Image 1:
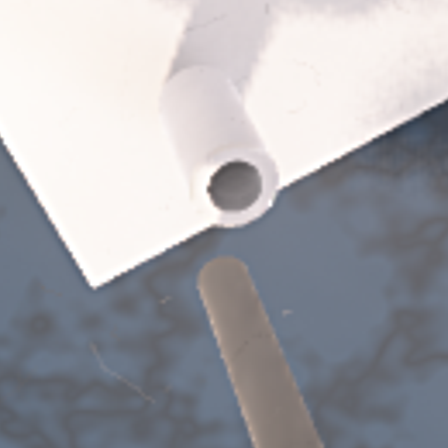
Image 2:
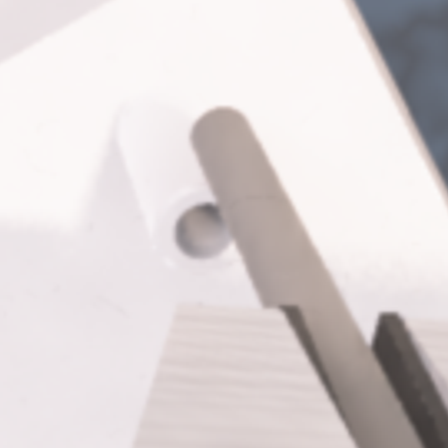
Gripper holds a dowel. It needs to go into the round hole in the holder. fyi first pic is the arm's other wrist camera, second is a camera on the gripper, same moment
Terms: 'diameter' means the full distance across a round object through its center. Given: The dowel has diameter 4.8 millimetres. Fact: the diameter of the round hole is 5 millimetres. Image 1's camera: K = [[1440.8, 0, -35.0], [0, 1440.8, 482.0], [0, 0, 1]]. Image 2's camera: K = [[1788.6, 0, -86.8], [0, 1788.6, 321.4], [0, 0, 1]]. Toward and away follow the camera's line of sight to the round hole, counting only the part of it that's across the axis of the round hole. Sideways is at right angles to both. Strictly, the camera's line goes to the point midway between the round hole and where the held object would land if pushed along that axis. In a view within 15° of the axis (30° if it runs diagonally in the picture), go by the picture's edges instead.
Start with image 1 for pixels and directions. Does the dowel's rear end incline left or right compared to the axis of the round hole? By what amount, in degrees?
0°
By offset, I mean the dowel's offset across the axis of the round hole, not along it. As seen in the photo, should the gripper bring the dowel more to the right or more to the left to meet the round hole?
It should bring it more to the right.
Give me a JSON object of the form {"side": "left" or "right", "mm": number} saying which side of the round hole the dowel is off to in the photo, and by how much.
{"side": "left", "mm": 4.2}
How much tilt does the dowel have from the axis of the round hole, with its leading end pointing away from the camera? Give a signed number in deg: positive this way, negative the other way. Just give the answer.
0
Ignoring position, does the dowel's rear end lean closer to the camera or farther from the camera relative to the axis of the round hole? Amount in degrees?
0°
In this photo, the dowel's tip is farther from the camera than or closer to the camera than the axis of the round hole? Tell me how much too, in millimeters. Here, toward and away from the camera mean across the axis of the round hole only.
farther, 7.6 mm
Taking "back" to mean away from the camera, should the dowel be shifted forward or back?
forward
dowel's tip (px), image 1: (223, 279)
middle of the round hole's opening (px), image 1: (234, 186)
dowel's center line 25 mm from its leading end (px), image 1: (277, 420)
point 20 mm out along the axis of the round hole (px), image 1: (280, 285)
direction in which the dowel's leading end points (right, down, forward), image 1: [-0.02, -0.56, 0.83]
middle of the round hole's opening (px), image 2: (204, 231)
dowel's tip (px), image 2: (220, 135)
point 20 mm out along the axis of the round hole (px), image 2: (255, 354)
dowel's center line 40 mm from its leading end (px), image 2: (350, 402)
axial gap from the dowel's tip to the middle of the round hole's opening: 1.1 mm
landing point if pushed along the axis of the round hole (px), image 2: (218, 129)
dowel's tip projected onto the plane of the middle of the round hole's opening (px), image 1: (221, 274)
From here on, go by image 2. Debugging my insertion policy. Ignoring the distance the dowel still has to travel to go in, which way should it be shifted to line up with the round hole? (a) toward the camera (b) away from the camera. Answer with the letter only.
b
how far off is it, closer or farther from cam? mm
closer, 7.6 mm
